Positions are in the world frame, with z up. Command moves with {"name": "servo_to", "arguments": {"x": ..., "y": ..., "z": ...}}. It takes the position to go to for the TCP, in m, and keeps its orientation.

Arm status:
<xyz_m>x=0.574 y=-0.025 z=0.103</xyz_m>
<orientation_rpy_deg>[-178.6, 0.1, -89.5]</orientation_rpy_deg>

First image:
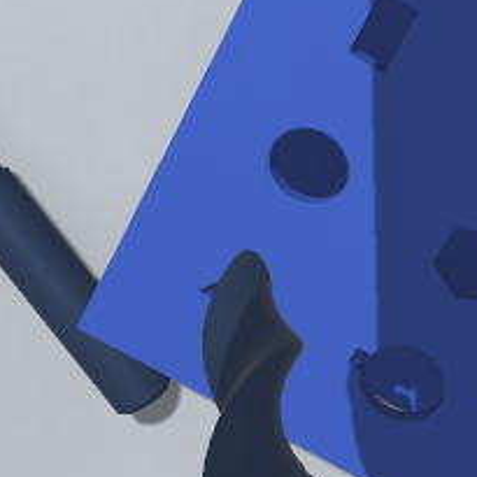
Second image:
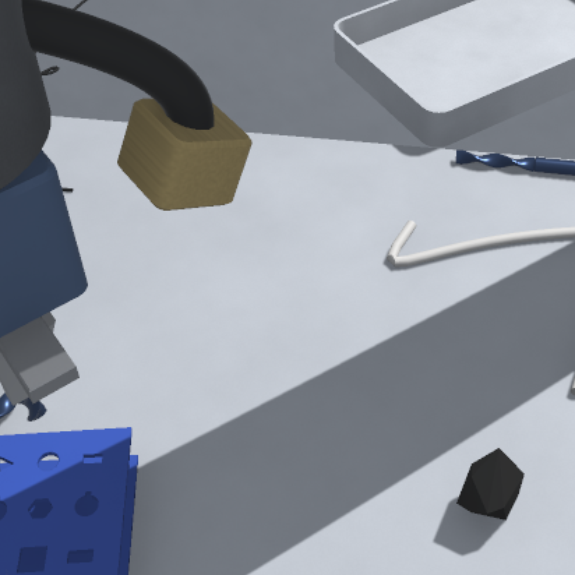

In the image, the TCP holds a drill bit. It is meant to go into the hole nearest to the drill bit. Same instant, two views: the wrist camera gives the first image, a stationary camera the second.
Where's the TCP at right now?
x=0.574 y=-0.025 z=0.103

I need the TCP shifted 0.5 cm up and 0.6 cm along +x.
{"name": "servo_to", "arguments": {"x": 0.580, "y": -0.025, "z": 0.108}}
